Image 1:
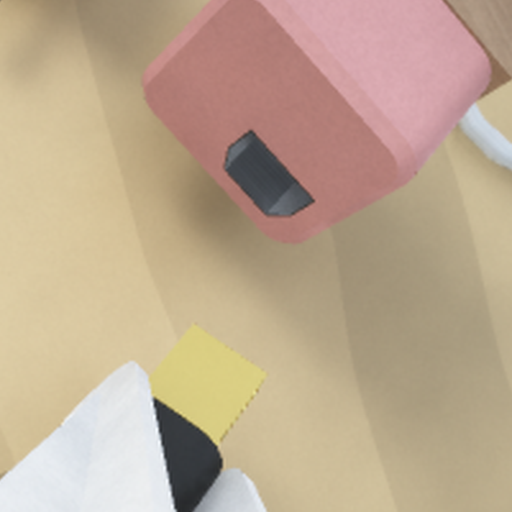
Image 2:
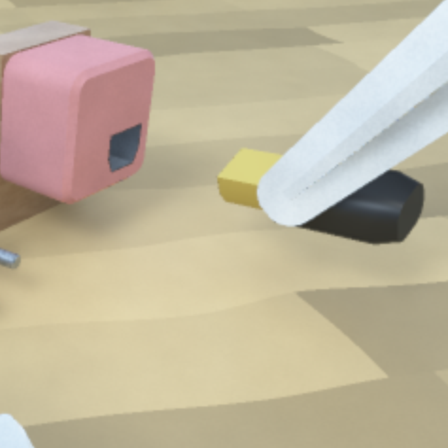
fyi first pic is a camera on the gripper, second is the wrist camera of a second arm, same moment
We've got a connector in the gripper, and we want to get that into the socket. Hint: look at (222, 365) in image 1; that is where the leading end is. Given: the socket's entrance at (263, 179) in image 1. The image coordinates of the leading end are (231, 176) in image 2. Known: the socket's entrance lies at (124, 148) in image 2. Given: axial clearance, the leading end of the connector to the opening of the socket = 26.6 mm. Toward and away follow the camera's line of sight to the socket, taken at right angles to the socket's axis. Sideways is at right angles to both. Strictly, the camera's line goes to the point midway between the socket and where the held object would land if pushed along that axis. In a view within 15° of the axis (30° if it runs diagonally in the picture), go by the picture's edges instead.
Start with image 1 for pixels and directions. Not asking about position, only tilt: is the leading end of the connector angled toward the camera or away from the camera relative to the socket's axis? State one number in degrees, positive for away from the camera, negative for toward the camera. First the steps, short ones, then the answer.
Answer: Leading end at (222, 365)
10 mm back along its center line: (189, 407)
If it were straight, that would be at (186, 408)
The difference has a component of 2.8 px toward the camera
At about 2.8 px/mm, that's 2.8 / 2.8 = 1.0 mm
Its tail end leans asin(1.0 / 10) = 6° that way, so its leading end points away from the camera
=> 6

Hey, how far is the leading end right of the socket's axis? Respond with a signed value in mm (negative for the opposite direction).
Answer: 14.9

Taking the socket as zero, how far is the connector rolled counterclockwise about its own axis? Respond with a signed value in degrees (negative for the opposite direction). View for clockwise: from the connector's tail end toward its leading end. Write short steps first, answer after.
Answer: Across its leading end, its midline runs from (186, 340) to (258, 390)
Matched to the socket, that would run from (192, 334) to (251, 396)
So it's rolled about 21° counterclockwise
=> 21

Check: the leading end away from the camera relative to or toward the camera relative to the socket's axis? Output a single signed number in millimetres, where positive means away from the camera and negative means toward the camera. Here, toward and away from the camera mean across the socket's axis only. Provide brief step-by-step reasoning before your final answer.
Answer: Image 1: leading end at (222, 365), socket at (263, 179)
Image 2: leading end at (231, 176), socket at (124, 148)
Let g be the gap along the axis, d the offset away from image 1's camera, and s the offset to the right in image 1
s ≈ 14.9 mm
In image 1 it looks 25.9 mm out along the axis: 0.79 g + 0.61 d - 0.03 s = 25.9
In image 2 it looks -1.6 mm across the axis (down is positive): 0.81 d - 0.58 s = -1.6
Solving: g = 26.6 mm, d = 8.7 mm
=> 8.7
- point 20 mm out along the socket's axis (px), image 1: (193, 255)
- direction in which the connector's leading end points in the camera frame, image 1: [0.54, -0.65, 0.54]
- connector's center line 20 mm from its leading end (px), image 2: (298, 190)
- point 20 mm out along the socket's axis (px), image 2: (183, 167)
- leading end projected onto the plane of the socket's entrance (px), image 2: (153, 152)
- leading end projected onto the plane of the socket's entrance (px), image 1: (309, 261)

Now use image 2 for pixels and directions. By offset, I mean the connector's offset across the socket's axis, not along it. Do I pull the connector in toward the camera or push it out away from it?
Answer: Pull it in toward the camera, 17.2 mm.

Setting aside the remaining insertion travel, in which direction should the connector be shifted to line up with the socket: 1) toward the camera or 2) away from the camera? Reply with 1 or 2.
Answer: 1
